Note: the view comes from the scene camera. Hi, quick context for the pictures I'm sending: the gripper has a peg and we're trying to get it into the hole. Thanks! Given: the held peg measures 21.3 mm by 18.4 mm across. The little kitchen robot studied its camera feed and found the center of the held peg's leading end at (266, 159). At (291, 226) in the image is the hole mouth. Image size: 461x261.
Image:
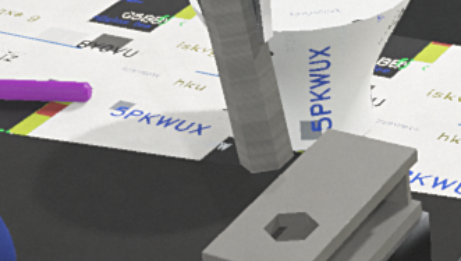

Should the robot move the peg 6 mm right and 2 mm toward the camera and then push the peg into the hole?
No. Swing the peg's rear end 5° right and 4° toward the camera, pivoting on its tip. Then make that move, and guide it straight in.
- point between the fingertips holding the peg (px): (242, 37)
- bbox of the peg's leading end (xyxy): [241, 146, 292, 172]
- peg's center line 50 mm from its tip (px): (239, 44)
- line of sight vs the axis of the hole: 55°
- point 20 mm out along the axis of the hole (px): (286, 184)
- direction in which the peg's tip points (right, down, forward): [0.23, 0.87, 0.43]
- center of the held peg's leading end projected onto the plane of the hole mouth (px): (275, 225)
